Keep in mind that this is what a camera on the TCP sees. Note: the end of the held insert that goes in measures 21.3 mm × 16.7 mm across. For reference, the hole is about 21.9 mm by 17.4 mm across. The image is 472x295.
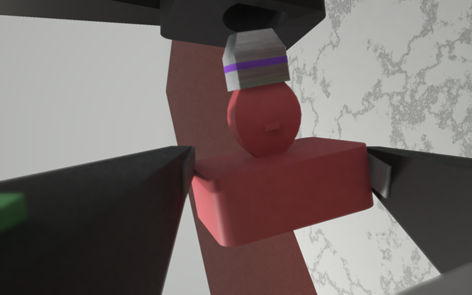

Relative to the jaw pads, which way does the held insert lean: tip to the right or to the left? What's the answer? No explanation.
Left

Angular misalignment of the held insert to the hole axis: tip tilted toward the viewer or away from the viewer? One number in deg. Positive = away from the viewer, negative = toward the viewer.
-20

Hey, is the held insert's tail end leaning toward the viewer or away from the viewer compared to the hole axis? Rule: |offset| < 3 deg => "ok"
Away

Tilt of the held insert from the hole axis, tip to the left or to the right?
Left

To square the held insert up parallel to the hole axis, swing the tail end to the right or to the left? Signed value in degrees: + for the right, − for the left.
-6

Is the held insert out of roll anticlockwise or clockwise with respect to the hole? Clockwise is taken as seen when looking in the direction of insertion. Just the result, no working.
Anticlockwise

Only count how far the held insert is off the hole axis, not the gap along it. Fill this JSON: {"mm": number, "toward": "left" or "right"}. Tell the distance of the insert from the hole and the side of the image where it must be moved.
{"mm": 1.8, "toward": "right"}

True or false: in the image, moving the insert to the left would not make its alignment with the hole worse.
False

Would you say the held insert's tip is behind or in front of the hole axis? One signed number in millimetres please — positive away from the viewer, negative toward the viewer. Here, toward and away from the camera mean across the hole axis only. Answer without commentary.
-0.8
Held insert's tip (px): (250, 33)
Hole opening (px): (255, 18)
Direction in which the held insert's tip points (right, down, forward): [-0.17, -0.98, -0.13]
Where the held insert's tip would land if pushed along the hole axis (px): (249, 17)
